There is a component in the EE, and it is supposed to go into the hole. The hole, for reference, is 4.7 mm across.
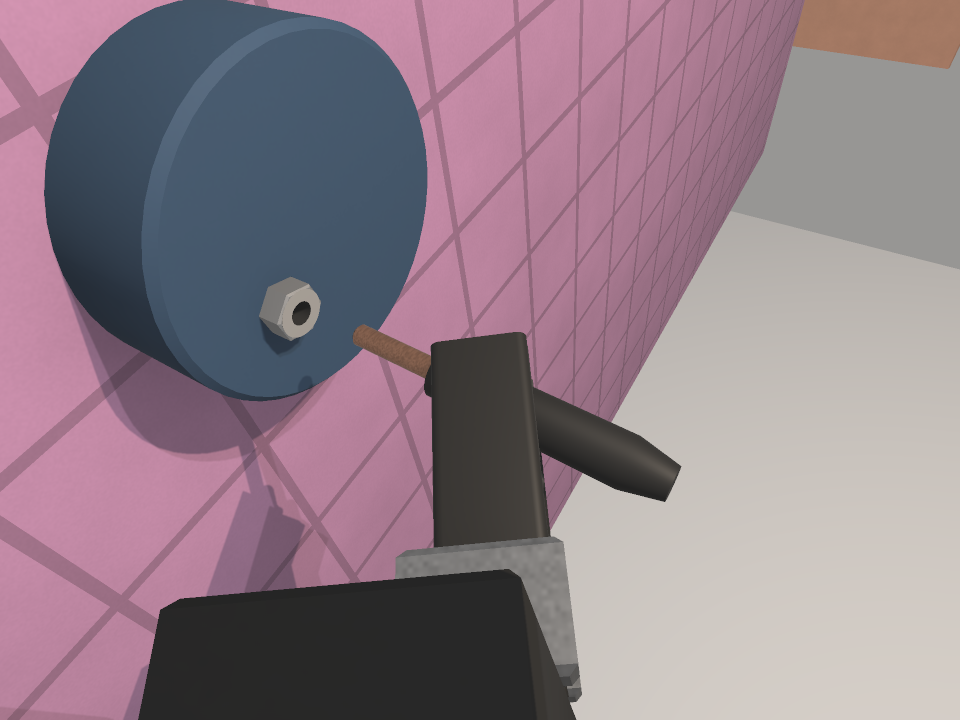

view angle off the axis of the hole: 51 degrees
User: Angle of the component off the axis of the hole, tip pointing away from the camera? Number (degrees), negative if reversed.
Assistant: -1
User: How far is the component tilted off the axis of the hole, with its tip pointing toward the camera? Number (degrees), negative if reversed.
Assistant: 1
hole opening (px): (301, 313)
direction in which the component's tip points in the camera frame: [-0.84, -0.38, 0.38]
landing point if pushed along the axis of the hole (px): (311, 313)
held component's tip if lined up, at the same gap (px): (348, 333)
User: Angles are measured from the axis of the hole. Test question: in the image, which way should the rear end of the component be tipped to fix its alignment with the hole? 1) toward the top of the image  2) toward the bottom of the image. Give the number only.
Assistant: 1
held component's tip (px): (357, 333)
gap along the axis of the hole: 0.0113 m
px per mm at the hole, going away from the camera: 3.6
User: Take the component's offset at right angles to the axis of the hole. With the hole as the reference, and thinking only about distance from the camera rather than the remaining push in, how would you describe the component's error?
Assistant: Further from the camera than the target
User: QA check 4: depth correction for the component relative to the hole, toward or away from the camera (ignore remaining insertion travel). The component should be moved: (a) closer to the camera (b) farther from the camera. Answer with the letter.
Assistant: a
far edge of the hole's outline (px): (309, 316)
